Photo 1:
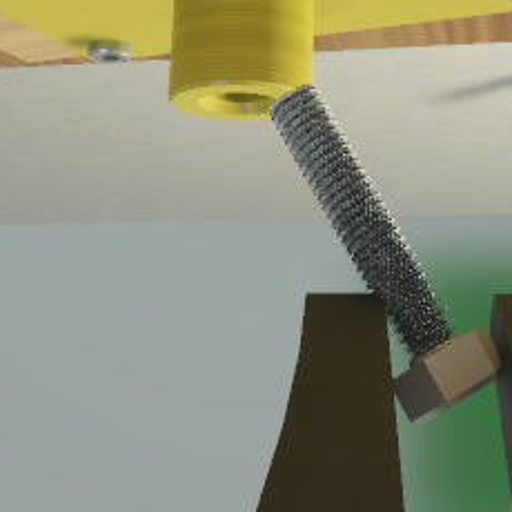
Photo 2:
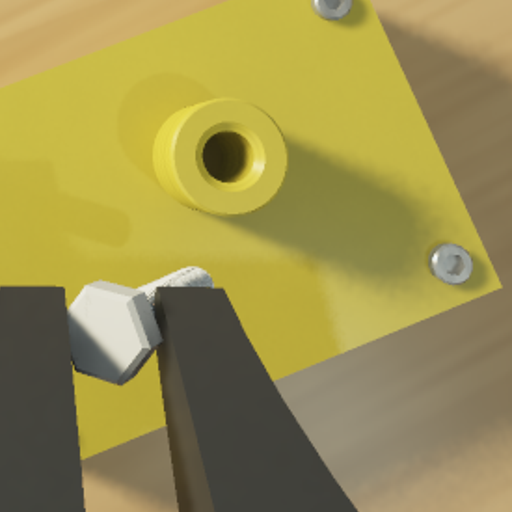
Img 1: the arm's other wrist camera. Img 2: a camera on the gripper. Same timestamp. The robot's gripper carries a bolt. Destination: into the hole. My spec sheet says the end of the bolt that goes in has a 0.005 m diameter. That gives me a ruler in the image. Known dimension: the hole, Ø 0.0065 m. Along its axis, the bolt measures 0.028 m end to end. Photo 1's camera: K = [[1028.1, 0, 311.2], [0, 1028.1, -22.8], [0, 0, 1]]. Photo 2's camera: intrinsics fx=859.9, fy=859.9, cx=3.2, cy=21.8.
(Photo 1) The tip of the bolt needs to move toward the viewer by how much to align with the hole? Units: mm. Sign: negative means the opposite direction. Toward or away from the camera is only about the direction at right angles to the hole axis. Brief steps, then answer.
Photo 1: tip at (291, 98), hole at (240, 104)
Photo 2: tip at (194, 287), hole at (230, 156)
Let g be the gap along the axis, d the offset away from photo 1's camera, and s the offset to the right in photo 1
s ≈ 4.8 mm
In photo 1 it looks -0.6 mm out along the axis: 0.97 g + 0.26 d - 0.01 s = -0.6
In photo 2 it looks 15.1 mm across the axis (down is positive): -1.0 d - 0.08 s = 15.1
Solving: g = 3.6 mm, d = -15.5 mm
Answer: -15.5
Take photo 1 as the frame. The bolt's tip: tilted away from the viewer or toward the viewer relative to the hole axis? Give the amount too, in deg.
4° away
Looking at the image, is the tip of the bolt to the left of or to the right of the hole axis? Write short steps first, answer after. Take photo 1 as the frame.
Tip at (291, 98), hole at (240, 104)
Gap along the axis ≈ 3.6 mm
Pushed straight in, it lands at (292, 58)
Its miss has a component of 50.4 px to the right
Scale that way ≈ 10.53 px/mm
Offset = 50.4 / 10.53 = 4.8 mm
Answer: right
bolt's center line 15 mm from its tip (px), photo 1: (379, 252)
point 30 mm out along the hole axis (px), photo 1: (229, 425)
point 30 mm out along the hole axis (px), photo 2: (315, 155)
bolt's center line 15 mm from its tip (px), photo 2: (150, 310)
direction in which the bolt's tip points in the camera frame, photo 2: [0.50, 0.11, 0.86]
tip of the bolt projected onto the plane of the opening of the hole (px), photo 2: (188, 283)
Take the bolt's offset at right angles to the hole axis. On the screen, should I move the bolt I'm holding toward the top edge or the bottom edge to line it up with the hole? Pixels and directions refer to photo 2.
top
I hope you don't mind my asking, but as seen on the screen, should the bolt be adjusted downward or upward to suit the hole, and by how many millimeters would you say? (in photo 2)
Upward, 15.2 mm
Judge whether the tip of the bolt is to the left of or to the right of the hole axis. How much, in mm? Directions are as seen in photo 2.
5.7 mm left
